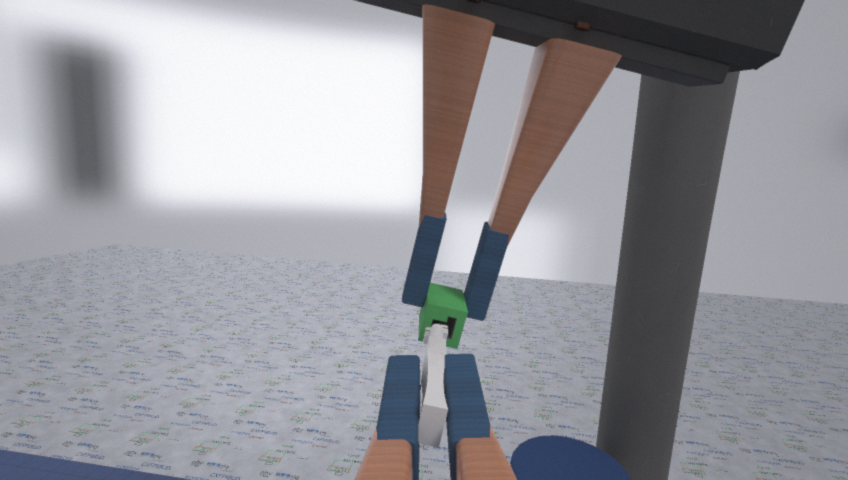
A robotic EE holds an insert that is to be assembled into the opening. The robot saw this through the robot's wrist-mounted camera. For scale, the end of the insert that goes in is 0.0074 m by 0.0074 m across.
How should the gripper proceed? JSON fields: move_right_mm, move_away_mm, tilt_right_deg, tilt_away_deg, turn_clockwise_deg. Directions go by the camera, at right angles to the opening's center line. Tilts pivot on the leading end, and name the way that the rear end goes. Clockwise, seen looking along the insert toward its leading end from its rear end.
{"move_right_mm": 2.8, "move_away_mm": -0.4, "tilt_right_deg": 2, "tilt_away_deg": 5, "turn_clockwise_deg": 2}

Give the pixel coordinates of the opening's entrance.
[442, 326]

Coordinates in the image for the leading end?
[435, 331]

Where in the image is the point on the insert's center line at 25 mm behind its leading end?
[433, 361]

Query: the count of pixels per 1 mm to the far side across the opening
2.6

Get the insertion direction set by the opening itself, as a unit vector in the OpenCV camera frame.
[0.01, -0.23, 0.97]

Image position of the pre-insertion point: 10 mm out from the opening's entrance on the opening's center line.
[443, 339]

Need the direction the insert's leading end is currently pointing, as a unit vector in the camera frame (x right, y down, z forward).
[0.04, -0.15, 0.99]

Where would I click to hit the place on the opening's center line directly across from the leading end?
[443, 329]

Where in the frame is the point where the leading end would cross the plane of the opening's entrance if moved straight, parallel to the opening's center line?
[435, 328]
